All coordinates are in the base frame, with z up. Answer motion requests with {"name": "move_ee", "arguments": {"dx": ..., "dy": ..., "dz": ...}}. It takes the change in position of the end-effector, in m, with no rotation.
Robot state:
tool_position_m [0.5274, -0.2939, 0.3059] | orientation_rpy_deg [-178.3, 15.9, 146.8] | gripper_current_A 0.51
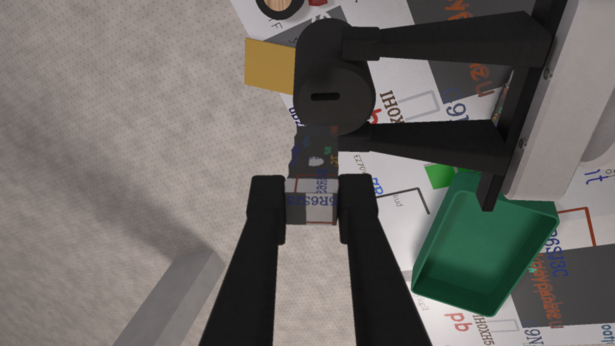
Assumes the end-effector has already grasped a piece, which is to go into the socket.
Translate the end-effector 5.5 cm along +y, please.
{"name": "move_ee", "arguments": {"dx": 0.0000, "dy": 0.0550, "dz": 0.0000}}
